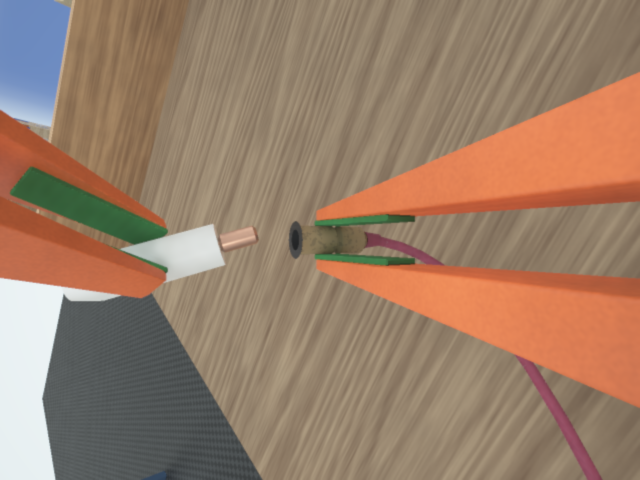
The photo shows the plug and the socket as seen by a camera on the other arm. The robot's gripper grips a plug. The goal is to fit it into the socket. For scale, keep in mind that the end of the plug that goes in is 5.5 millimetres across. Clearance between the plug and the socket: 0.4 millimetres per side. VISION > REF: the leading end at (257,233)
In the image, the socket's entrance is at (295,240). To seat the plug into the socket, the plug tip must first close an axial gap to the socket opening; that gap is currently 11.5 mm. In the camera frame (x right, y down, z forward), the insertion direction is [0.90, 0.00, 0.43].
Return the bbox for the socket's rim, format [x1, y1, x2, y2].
[291, 229, 299, 250]
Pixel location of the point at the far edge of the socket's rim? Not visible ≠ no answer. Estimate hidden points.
(291,239)
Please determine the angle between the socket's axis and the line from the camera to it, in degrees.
69 deg
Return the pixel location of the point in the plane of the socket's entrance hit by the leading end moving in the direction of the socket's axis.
(293,234)
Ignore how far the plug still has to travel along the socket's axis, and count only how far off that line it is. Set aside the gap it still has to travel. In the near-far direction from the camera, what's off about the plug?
It's too far from the camera.
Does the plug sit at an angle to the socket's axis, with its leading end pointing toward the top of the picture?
Yes
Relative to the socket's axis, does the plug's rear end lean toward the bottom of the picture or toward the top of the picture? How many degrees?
Down, 16 deg
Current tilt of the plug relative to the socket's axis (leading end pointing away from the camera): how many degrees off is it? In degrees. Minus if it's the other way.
-13
